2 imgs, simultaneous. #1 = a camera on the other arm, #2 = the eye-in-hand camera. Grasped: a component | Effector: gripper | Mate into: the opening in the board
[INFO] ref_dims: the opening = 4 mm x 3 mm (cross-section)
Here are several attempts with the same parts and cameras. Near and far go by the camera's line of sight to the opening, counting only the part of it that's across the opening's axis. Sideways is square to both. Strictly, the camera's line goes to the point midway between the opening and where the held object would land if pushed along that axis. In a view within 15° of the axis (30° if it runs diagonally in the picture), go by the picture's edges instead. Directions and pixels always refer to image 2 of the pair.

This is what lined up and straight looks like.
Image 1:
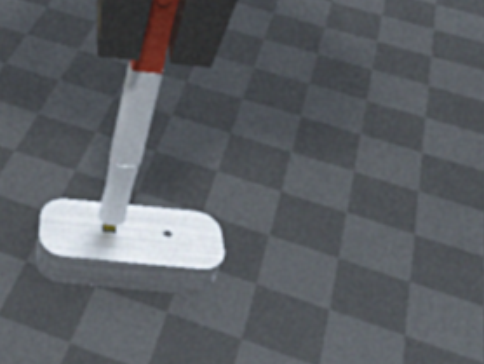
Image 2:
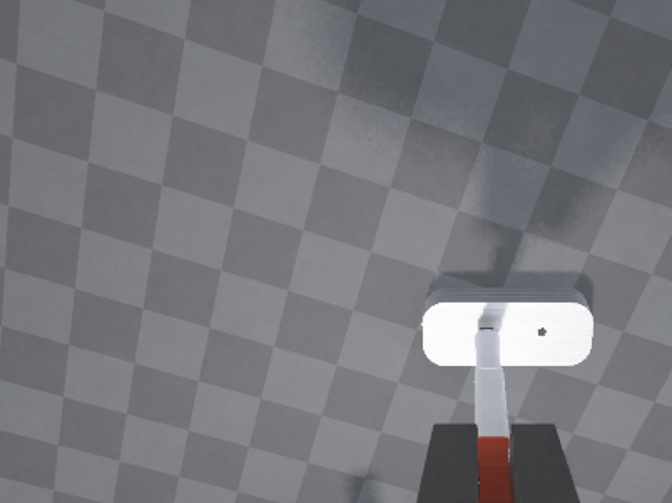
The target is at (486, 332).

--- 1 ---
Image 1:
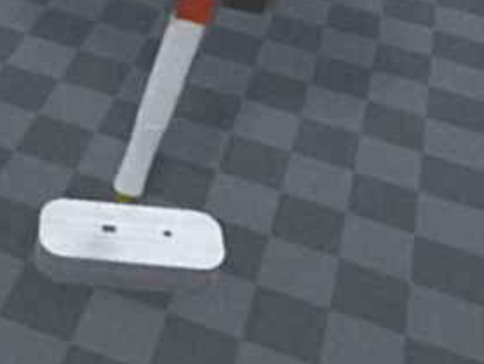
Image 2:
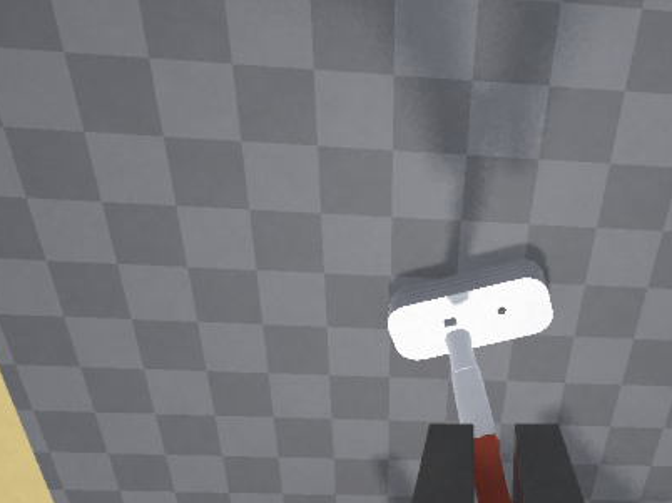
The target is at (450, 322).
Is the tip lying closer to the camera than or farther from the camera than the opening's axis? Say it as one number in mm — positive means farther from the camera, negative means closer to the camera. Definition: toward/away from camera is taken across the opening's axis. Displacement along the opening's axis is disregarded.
-2.8
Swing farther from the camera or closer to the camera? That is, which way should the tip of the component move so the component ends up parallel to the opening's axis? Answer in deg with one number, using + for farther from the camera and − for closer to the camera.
-9
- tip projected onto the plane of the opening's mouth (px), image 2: (455, 315)

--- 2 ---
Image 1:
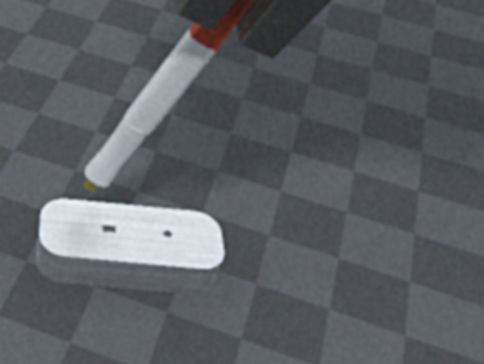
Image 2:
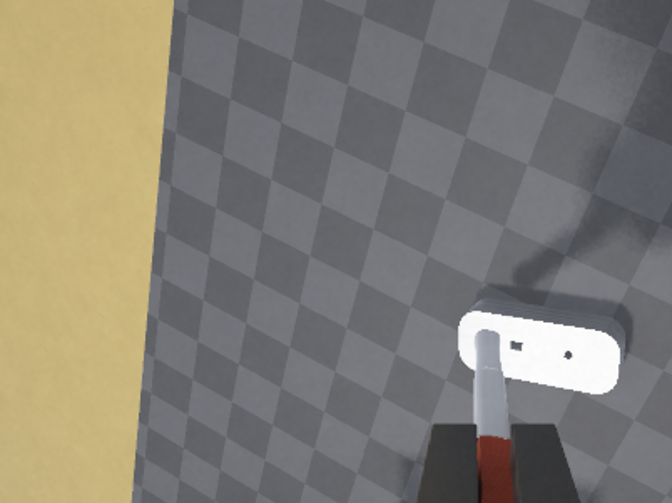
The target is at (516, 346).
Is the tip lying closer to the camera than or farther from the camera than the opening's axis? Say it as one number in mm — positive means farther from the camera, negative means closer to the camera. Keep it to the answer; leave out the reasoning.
-2.8
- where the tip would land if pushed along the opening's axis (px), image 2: (495, 321)

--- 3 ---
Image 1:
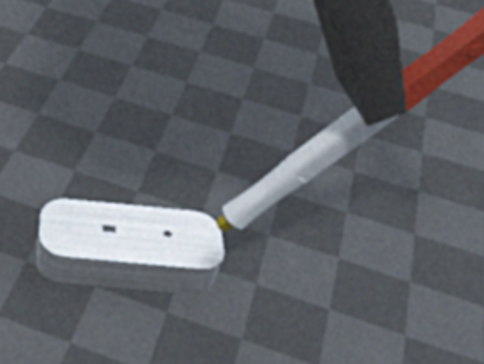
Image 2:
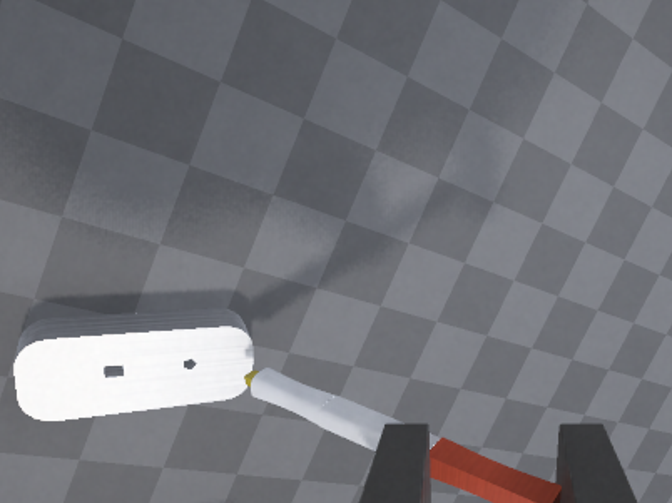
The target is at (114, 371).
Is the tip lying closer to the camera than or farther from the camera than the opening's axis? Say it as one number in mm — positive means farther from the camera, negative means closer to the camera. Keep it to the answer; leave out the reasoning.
6.6
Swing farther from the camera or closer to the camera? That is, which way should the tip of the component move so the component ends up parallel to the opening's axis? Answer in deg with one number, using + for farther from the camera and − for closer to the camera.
3
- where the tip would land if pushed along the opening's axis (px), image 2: (243, 364)

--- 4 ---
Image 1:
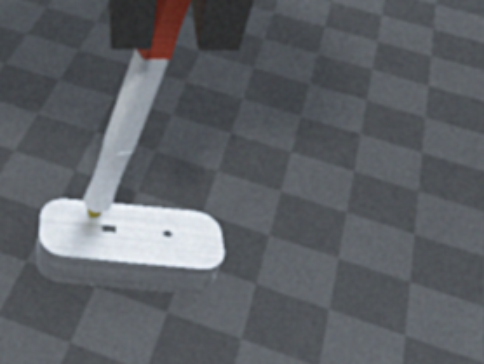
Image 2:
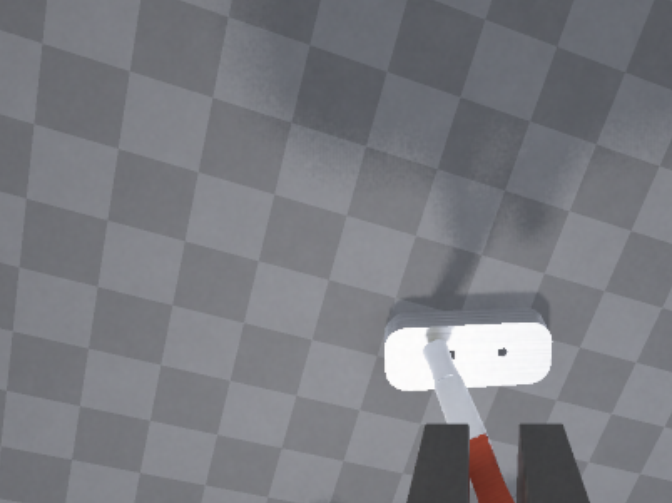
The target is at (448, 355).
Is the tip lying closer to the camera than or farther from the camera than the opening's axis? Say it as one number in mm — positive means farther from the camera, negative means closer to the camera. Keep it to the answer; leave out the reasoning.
-4.6
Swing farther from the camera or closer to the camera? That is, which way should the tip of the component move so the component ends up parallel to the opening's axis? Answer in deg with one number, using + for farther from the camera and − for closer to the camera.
-1
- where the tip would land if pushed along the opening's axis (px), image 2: (433, 343)
